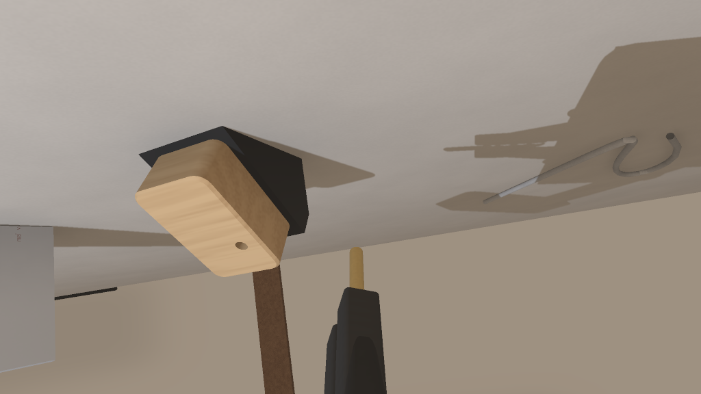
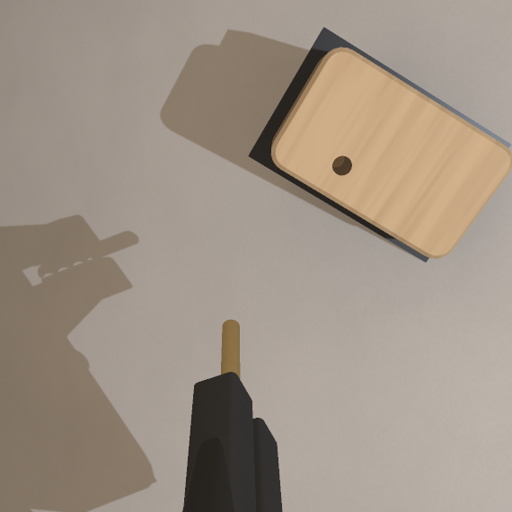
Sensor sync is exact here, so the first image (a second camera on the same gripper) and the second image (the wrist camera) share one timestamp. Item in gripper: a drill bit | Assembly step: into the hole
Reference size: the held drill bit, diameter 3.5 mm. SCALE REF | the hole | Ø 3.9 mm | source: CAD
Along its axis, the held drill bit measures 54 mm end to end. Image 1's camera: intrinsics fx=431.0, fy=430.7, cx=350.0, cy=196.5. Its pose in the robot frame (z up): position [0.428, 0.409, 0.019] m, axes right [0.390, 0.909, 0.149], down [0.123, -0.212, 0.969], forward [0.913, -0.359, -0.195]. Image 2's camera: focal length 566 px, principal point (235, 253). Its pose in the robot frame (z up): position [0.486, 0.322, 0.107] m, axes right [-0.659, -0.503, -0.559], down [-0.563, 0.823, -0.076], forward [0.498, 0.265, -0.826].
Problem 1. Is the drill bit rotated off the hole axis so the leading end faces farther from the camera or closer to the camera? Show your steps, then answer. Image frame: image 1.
If it were straight, the drill bit would be seen about 53° from end-on
It's seen about 38° from end-on
Its back end leans 53 - 38 = 15° closer to the camera, so its leading end points farther from the camera
Answer: farther
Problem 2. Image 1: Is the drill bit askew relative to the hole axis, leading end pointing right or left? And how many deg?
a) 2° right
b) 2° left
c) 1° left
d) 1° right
b
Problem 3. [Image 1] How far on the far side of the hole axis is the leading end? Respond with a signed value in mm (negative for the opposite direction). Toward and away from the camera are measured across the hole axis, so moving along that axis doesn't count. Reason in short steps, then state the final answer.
Leading end at (356, 251), hole at (241, 245)
Gap along the axis ≈ 7.9 mm
Pushed straight in, it lands at (358, 228)
Its miss has a component of 43.3 px closer to the camera
Scale that way ≈ 2.06 px/mm
Offset = 43.3 / 2.06 = 21.0 mm
Answer: -21.0
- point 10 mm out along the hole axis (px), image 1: (231, 273)
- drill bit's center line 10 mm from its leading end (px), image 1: (356, 276)
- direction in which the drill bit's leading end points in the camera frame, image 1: [0.00, -0.52, 0.86]
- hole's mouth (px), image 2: (342, 165)
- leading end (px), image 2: (230, 325)
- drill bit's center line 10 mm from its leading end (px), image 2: (230, 358)
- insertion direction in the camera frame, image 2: [0.07, -0.27, 0.96]
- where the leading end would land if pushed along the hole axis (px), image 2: (233, 311)
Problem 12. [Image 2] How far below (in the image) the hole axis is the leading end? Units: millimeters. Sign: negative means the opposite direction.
31.7
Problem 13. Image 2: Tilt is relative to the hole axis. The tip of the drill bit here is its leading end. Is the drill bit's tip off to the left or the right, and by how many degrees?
The left, 4°
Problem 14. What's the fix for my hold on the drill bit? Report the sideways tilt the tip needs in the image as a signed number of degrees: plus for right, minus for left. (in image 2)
4°
